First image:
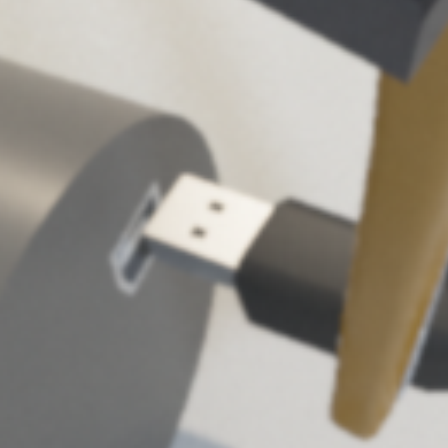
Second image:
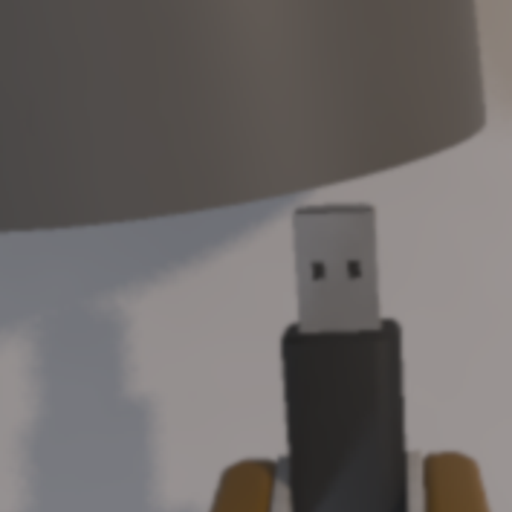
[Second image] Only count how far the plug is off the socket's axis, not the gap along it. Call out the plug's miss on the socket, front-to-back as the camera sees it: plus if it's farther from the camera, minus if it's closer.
-6.1 mm
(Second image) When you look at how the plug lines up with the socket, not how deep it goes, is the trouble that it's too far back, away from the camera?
No
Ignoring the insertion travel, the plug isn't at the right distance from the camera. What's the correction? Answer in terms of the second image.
Move it farther from the camera.
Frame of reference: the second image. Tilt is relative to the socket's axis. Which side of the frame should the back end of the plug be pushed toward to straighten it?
Right
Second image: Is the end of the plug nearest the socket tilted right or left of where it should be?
right
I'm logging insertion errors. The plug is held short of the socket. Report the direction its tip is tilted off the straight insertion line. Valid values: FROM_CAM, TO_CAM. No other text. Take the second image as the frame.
FROM_CAM
